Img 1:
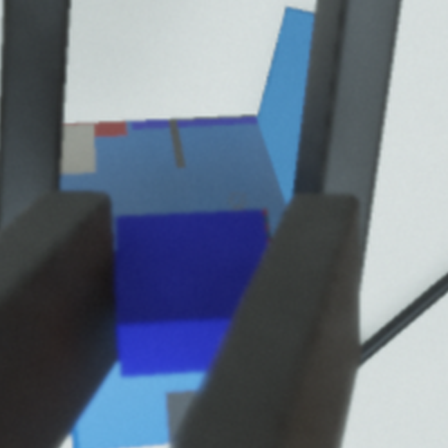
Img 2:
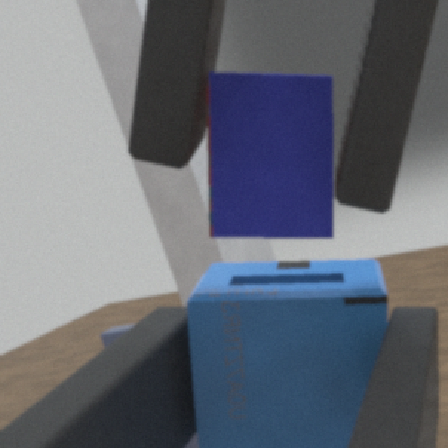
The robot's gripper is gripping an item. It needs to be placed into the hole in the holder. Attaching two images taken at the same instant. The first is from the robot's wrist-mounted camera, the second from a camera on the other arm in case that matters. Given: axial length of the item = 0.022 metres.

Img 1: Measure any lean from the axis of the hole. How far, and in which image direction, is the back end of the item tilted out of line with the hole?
3° to the left
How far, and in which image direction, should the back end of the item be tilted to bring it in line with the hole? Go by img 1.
3° to the right
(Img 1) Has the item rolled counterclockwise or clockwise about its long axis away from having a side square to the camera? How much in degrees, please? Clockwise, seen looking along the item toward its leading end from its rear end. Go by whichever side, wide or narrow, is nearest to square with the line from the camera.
clockwise, 2°
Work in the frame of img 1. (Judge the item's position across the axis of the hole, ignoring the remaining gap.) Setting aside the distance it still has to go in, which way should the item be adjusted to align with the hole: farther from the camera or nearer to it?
Farther
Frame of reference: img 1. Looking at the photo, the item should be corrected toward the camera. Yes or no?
No
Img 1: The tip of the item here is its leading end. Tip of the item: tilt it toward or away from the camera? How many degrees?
Away, 8°
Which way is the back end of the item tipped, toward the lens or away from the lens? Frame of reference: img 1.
Away from the lens
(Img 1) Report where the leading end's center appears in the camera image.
(193, 236)
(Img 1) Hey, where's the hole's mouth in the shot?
(187, 328)
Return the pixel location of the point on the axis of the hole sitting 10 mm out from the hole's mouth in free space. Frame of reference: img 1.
(193, 365)
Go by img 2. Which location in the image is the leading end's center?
(273, 238)
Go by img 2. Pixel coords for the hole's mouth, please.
(287, 279)
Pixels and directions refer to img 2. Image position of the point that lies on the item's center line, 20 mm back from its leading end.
(271, 93)
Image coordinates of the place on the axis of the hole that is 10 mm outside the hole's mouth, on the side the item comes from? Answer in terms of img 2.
(284, 216)
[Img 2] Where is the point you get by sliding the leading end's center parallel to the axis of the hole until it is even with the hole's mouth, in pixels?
(277, 301)
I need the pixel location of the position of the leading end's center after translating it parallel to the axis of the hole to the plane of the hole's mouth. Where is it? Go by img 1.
(187, 207)
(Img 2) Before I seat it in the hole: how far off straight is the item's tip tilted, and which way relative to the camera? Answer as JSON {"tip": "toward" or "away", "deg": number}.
{"tip": "toward", "deg": 8}
